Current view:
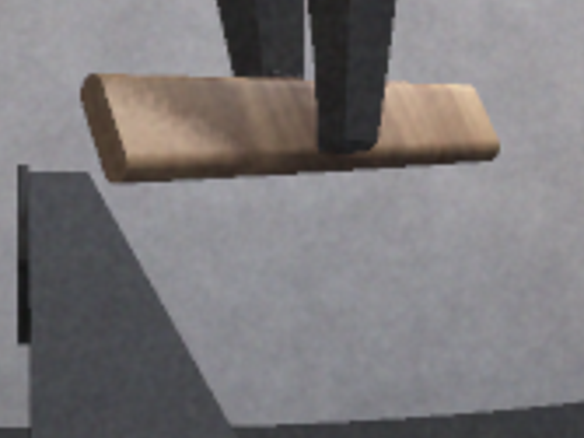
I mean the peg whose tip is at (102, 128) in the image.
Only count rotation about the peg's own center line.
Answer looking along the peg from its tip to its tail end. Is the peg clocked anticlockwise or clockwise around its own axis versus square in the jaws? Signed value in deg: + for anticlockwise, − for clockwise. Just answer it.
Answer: 23

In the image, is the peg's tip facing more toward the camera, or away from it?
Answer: Toward

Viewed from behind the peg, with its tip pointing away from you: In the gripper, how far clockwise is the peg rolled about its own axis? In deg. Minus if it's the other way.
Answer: 23

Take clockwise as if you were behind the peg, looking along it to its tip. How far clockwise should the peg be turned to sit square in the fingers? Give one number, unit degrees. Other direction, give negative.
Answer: -23

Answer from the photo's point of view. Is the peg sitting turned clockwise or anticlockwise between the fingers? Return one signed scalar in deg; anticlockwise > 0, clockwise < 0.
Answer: 23
